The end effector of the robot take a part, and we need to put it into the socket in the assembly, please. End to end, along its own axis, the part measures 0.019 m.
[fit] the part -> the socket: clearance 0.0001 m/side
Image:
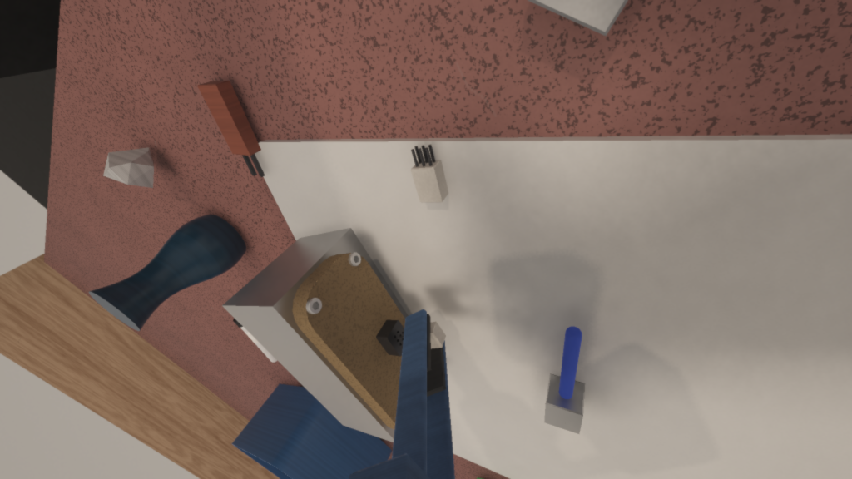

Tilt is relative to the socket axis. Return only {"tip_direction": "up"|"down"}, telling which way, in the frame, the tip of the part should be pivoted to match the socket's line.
{"tip_direction": "up"}
